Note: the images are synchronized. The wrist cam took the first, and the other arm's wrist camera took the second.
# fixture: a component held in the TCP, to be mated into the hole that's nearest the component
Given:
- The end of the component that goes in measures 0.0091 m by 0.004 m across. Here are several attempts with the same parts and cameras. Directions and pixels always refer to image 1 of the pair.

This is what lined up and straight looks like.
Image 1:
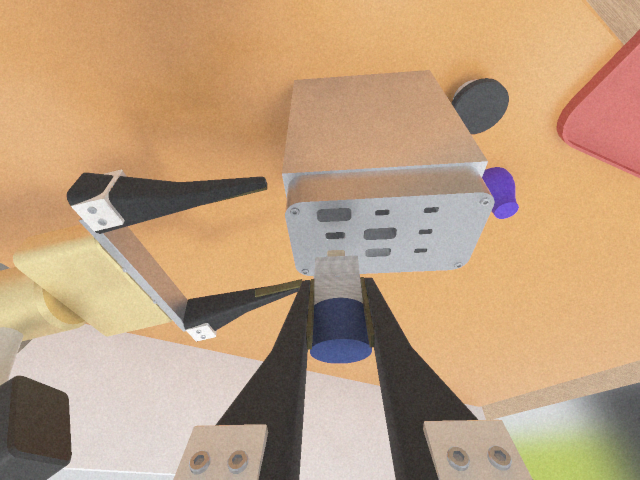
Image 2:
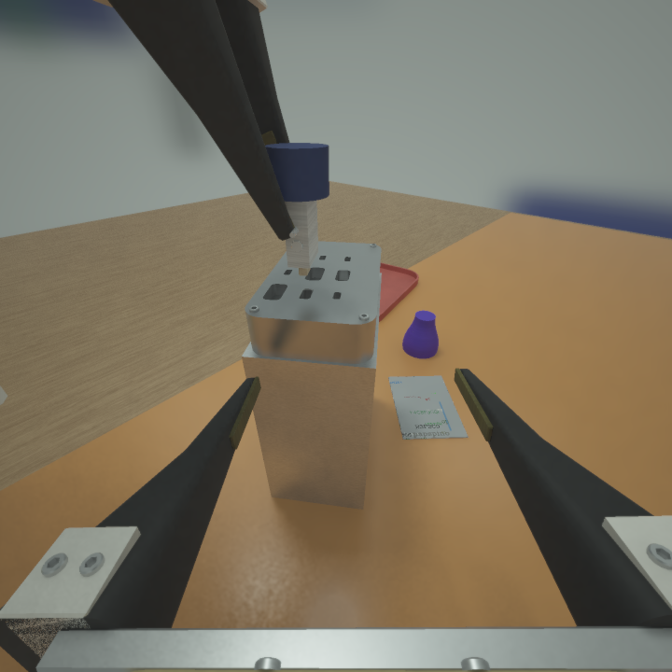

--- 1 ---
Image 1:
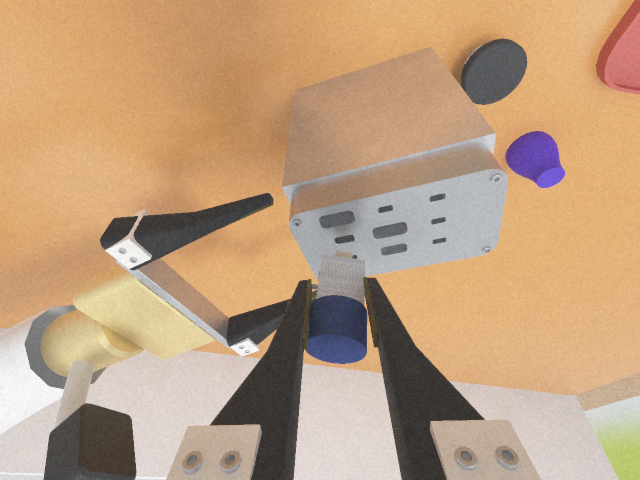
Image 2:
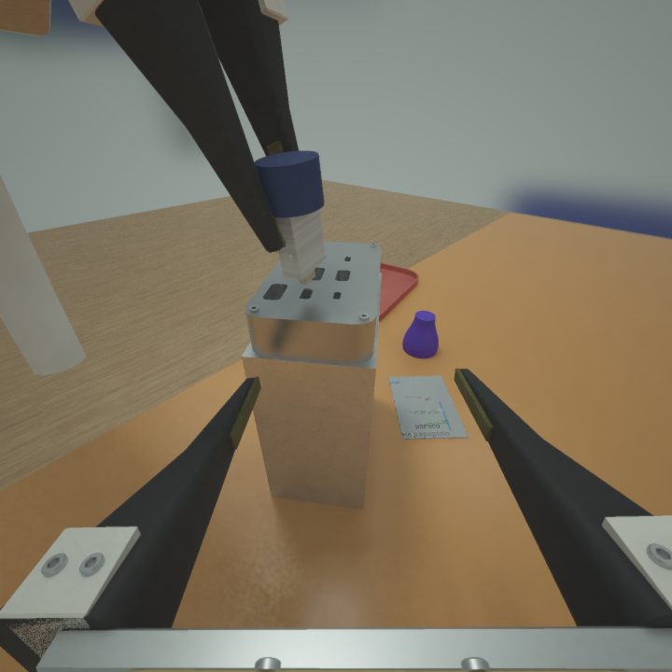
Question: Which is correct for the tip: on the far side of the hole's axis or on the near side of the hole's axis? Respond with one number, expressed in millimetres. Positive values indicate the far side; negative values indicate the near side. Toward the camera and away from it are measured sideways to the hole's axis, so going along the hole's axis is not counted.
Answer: 1.8

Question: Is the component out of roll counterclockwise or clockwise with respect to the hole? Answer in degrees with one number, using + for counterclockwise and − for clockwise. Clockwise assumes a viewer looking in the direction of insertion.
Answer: -21.6

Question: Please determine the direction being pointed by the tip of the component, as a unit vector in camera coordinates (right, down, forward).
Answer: [0.12, -0.70, 0.71]

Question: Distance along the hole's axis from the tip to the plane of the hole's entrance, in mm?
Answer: 8.2 mm

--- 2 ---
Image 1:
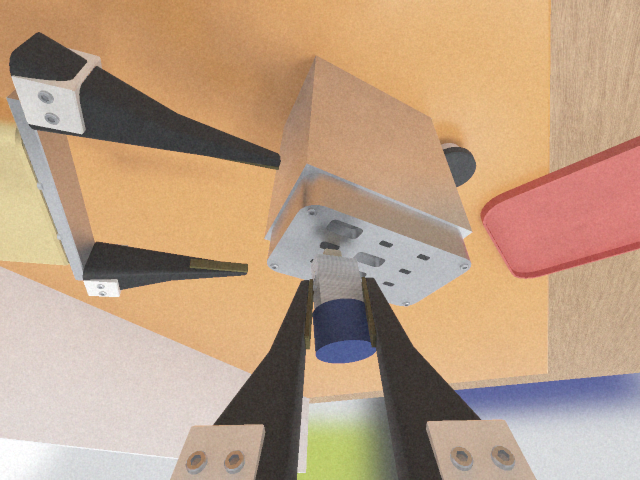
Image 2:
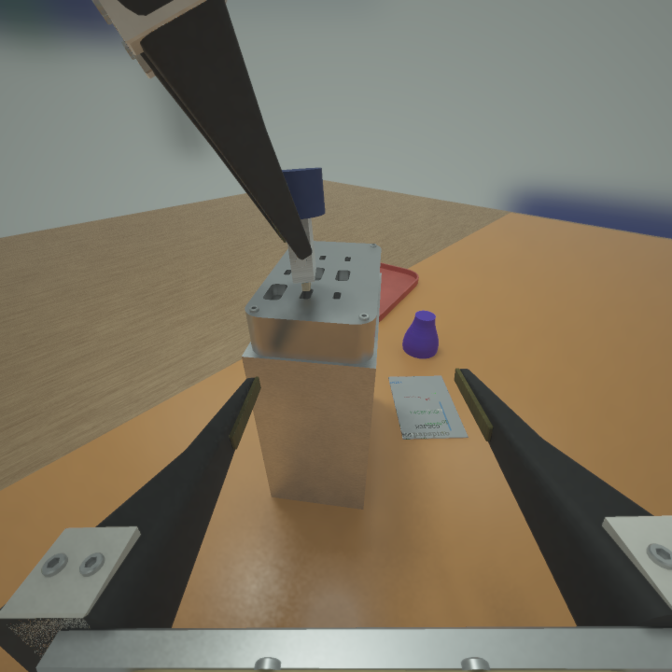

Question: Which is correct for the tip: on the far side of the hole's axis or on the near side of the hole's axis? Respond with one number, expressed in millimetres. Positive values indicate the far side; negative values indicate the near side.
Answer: 0.9

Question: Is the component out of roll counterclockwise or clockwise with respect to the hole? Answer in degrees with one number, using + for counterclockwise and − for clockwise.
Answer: 9.0

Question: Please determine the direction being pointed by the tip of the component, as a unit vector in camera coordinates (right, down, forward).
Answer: [-0.09, -0.75, 0.65]

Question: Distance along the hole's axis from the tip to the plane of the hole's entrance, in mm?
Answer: 2.4 mm

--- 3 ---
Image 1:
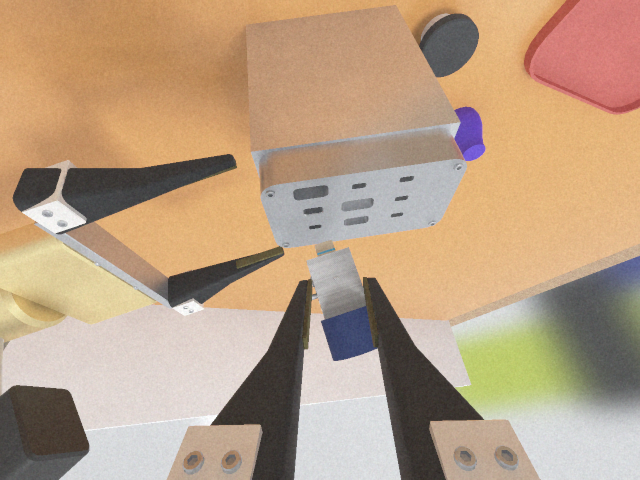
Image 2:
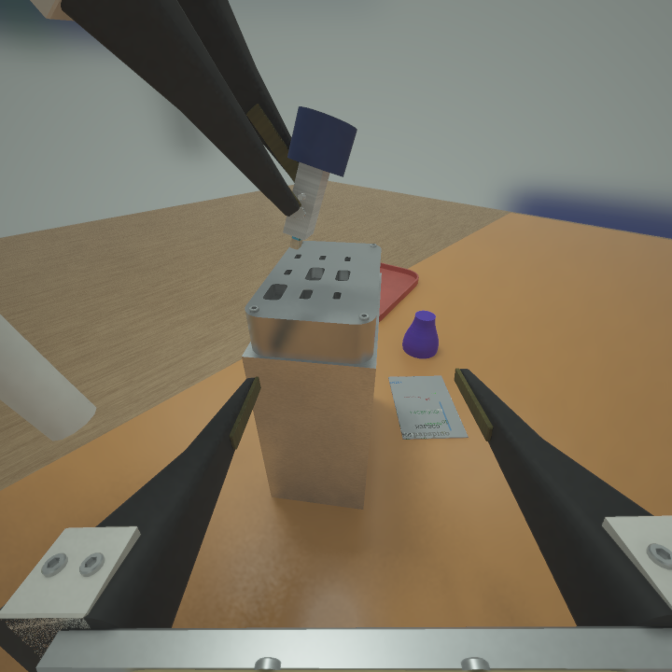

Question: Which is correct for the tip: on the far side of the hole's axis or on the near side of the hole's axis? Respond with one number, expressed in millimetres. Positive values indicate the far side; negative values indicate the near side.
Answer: -4.2

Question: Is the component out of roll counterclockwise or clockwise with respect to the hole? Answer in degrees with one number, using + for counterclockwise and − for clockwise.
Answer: 0.0

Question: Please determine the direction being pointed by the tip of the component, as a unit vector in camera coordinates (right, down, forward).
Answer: [-0.31, -0.92, 0.23]

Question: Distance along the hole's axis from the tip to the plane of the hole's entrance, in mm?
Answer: 22.9 mm
